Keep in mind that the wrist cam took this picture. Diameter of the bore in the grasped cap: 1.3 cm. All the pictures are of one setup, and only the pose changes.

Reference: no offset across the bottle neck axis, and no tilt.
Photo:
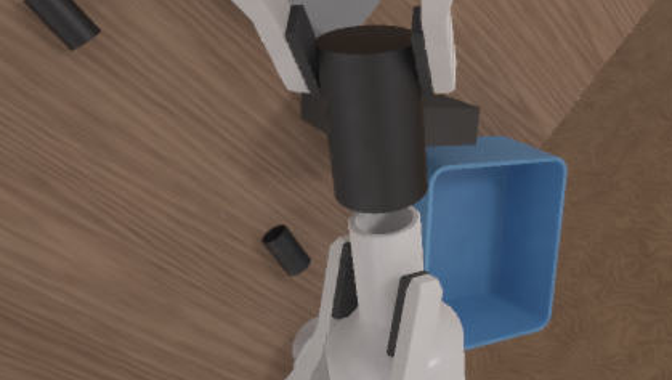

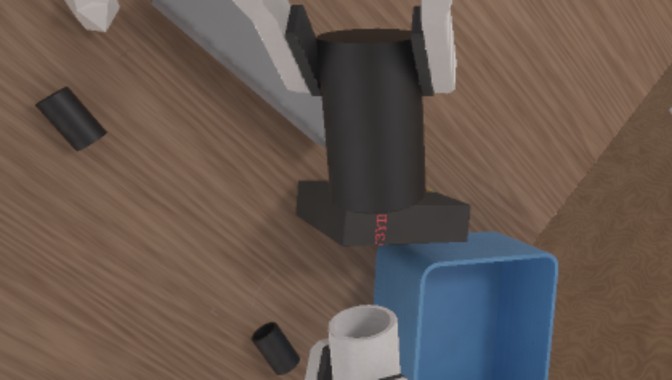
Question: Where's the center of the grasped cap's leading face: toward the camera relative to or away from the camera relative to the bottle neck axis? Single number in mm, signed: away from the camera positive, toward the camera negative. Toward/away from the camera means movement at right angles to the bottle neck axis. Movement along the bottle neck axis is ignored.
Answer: -3.2

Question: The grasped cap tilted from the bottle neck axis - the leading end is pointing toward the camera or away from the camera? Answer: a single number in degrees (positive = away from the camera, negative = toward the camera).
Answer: 0

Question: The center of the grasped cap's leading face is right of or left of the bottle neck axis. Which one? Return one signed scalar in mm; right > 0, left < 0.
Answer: +4.2

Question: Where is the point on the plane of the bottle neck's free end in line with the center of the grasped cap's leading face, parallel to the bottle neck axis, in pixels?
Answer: [387, 328]

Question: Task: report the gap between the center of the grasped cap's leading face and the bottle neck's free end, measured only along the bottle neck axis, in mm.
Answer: 25.4

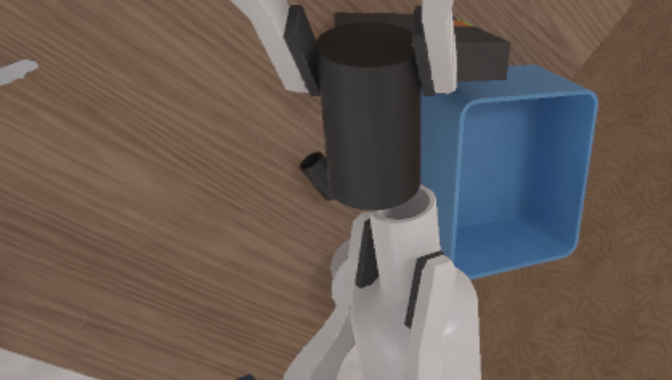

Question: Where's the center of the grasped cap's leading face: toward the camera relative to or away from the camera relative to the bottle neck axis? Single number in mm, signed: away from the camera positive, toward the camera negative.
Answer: -2.2

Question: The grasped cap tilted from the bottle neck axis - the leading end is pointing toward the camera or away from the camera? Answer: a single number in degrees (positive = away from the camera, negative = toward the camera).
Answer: +2

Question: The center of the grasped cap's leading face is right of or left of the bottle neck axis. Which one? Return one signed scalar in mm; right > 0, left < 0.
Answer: -4.2

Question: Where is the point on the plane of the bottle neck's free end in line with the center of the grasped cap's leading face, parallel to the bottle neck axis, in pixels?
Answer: [379, 212]

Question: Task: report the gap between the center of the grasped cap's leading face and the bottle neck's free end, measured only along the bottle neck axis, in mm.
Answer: 6.6

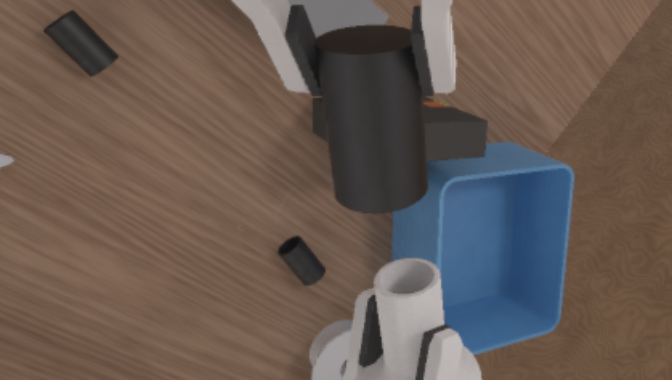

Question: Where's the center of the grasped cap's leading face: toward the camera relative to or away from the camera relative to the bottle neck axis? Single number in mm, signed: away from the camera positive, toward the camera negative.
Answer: -1.4

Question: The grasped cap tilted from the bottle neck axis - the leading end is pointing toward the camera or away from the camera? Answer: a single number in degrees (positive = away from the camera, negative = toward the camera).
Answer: -1

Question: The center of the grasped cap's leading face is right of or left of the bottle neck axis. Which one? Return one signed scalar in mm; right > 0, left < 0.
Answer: -2.7

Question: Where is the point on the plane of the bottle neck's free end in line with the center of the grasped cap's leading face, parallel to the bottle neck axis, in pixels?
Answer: [393, 283]

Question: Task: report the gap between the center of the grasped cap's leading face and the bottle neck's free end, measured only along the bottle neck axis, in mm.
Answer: 19.7
